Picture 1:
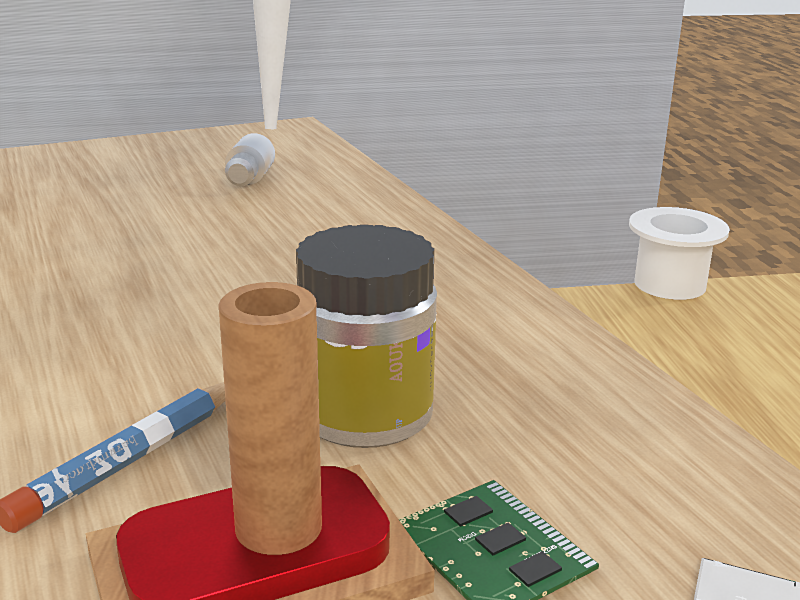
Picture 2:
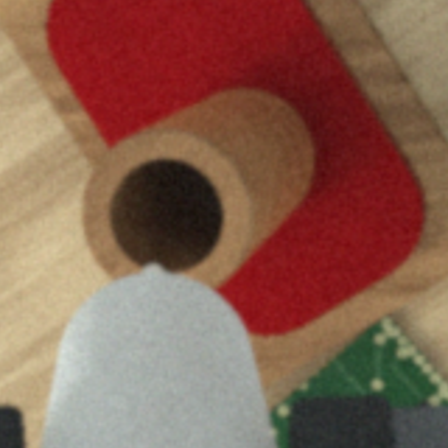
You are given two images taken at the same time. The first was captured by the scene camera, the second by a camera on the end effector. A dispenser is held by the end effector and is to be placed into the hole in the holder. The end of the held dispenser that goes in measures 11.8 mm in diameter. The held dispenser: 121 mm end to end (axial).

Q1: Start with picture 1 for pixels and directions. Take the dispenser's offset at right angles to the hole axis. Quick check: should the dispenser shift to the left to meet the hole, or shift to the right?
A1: It should shift to the left.
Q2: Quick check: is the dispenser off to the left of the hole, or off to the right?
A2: It's off to the right.
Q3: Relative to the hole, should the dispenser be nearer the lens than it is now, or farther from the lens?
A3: Nearer
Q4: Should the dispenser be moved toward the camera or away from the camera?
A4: toward the camera
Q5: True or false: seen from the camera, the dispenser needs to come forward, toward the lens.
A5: True
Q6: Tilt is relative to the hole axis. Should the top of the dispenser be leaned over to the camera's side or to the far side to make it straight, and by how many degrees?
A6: To the camera's side, 11 degrees.
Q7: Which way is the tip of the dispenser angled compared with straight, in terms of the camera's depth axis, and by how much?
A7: Toward the camera, 11°
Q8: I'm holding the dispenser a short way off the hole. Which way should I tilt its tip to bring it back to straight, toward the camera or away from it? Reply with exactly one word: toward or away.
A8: away
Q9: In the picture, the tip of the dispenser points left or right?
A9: left
